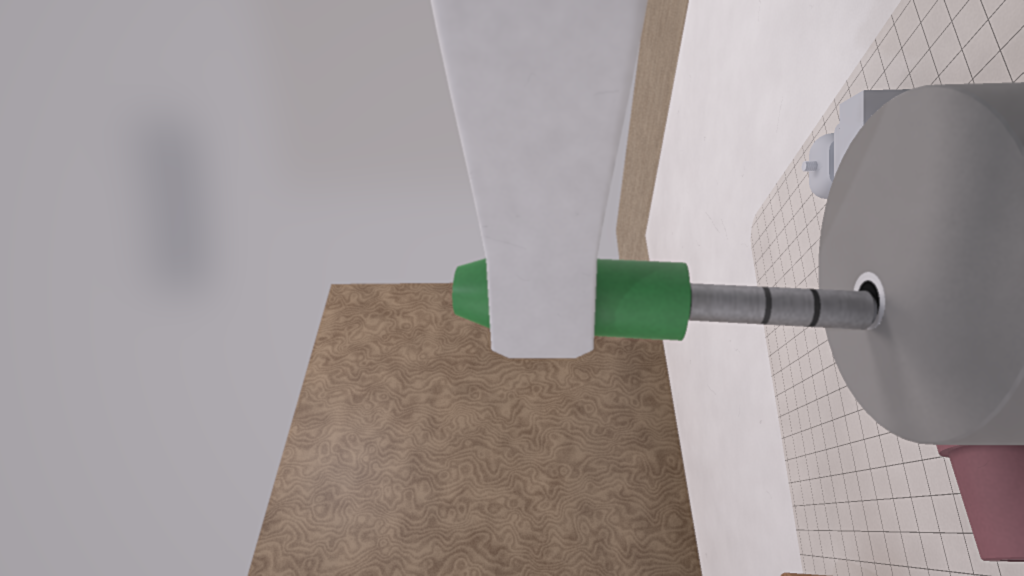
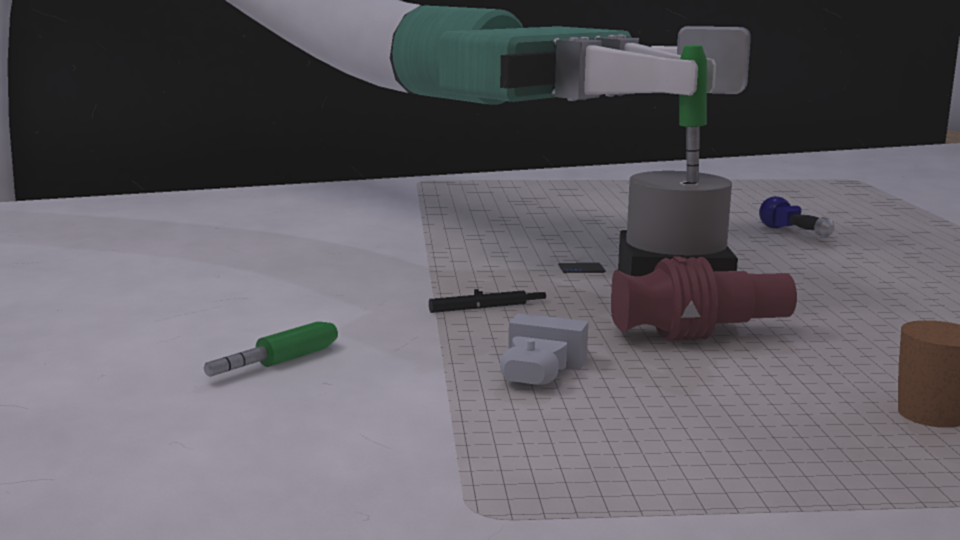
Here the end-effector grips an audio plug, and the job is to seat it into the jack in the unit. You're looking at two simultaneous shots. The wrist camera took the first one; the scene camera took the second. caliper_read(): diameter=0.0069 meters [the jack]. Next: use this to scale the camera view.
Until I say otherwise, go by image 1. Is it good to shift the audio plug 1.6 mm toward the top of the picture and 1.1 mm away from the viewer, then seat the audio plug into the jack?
Not yet. Swing the audio plug's back end 3° toward the bottom of the picture and 3° toward the viewer, pivoting on its leading end. Then make that move, and push it straight in.
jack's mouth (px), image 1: [868, 300]
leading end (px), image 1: [870, 310]
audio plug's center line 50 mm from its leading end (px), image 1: [563, 295]
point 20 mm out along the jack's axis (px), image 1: [745, 301]
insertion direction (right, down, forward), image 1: [1.00, -0.01, -0.05]
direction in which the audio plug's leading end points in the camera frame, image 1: [0.99, 0.05, -0.11]
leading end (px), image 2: [692, 182]
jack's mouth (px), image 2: [689, 183]
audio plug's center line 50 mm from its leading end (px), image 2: [693, 84]
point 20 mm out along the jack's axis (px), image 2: [691, 144]
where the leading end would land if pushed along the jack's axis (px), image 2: [692, 183]
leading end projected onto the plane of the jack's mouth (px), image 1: [872, 310]
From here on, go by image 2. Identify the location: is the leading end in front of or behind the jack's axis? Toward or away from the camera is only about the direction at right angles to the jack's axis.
behind
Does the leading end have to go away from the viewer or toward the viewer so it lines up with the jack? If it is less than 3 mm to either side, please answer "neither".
neither
